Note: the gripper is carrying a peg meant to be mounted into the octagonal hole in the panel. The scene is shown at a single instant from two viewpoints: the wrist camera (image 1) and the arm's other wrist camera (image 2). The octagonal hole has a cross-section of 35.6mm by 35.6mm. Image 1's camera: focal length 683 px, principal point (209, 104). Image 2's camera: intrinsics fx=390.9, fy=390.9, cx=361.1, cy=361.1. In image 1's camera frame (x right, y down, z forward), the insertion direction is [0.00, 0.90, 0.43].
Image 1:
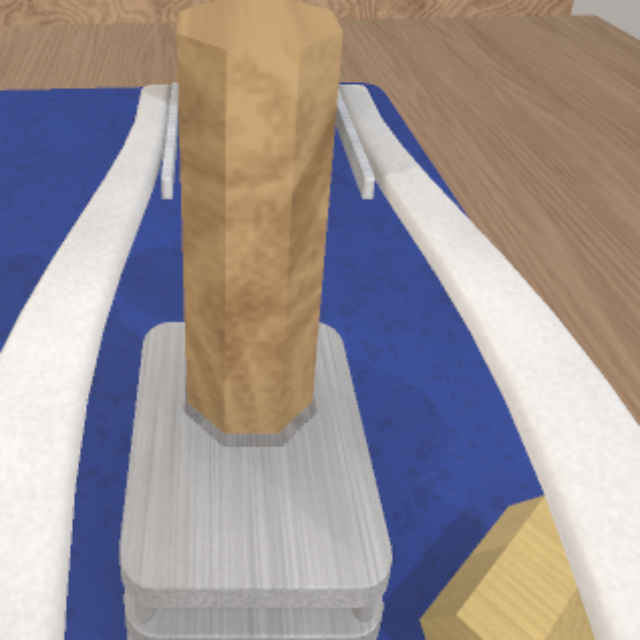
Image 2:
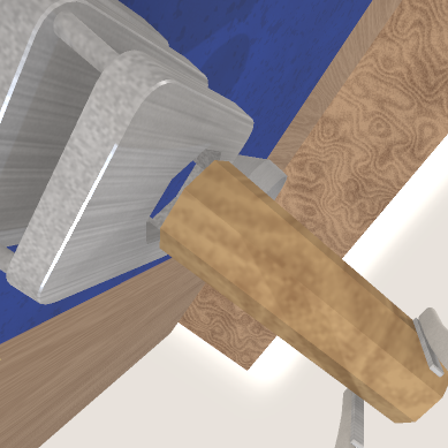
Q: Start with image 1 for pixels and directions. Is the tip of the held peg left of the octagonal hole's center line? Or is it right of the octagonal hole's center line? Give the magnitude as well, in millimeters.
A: left, 0.4 mm
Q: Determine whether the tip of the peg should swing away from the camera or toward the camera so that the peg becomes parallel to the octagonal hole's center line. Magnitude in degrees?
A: 0°
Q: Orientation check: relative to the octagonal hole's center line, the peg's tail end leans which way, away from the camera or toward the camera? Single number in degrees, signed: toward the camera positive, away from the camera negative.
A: 0
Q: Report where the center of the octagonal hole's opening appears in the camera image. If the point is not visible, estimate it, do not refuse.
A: (249, 390)
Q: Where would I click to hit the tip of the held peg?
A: (248, 380)
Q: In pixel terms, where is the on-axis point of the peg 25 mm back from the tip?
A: (250, 314)
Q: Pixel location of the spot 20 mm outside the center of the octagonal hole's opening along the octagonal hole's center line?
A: (251, 338)
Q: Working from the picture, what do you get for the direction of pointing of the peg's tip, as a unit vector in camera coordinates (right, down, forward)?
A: [0.01, 0.90, 0.43]
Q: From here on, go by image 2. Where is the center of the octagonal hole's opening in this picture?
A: (184, 197)
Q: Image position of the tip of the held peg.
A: (194, 204)
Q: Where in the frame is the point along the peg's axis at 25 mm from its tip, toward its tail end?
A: (256, 253)
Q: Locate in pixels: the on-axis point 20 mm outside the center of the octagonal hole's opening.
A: (234, 238)
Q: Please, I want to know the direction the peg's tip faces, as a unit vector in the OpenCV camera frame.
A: [-0.76, -0.59, -0.28]
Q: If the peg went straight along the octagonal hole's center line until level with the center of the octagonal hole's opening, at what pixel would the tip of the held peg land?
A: (184, 196)
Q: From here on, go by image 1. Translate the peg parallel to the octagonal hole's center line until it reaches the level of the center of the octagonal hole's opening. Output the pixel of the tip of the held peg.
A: (248, 390)
